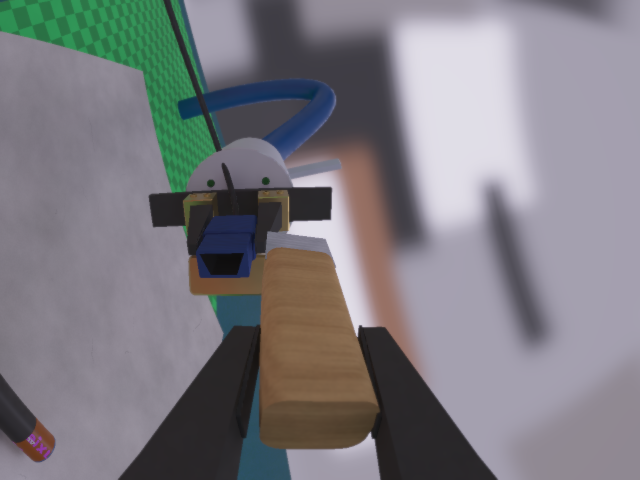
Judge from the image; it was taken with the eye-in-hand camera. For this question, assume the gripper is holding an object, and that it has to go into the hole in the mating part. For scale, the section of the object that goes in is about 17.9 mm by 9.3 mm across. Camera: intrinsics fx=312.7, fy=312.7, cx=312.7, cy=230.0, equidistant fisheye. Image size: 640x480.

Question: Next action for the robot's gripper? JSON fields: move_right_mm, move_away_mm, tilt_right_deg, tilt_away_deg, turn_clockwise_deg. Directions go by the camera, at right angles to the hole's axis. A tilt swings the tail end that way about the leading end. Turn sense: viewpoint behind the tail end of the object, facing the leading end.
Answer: {"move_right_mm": -23.9, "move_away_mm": 22.0, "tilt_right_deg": 0, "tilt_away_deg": 0, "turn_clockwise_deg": -9}
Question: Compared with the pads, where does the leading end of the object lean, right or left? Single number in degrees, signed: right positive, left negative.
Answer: -6
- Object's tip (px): [294, 248]
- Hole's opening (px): [222, 264]
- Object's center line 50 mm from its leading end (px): [309, 363]
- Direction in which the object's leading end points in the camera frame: [-0.10, -0.34, 0.93]
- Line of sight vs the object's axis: 23°
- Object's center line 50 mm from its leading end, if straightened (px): [309, 363]
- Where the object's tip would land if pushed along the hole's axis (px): [291, 223]
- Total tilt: 0°
